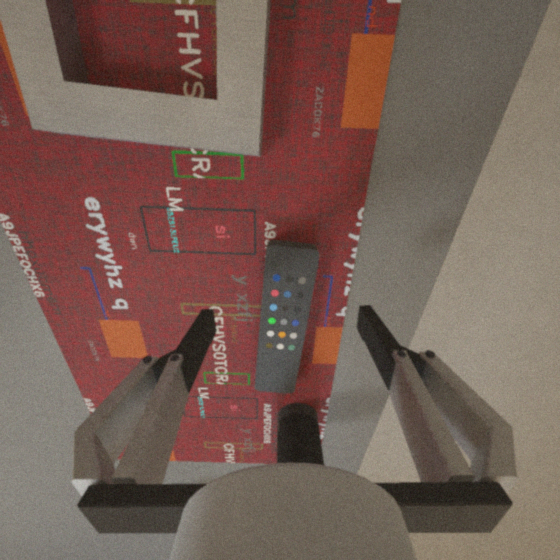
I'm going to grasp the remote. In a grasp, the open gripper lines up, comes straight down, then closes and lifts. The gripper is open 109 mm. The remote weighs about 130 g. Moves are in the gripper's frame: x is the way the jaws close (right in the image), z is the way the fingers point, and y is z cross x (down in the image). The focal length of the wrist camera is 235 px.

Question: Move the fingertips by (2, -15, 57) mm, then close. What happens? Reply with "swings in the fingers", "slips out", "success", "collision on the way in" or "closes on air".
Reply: success
